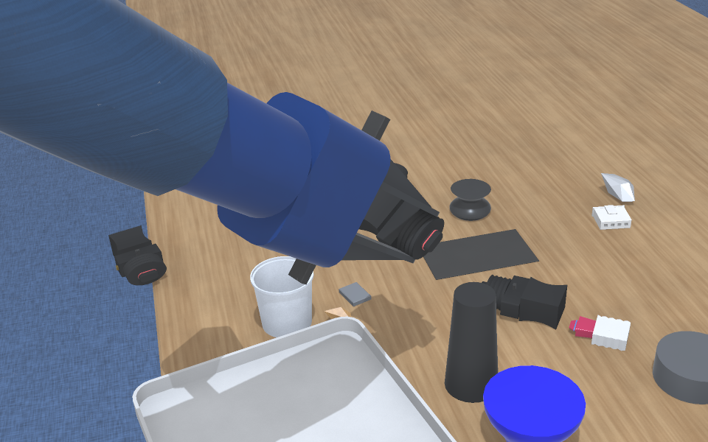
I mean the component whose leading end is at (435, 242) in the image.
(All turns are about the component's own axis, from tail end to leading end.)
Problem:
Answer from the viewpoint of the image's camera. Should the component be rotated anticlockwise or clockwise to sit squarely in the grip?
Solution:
anticlockwise
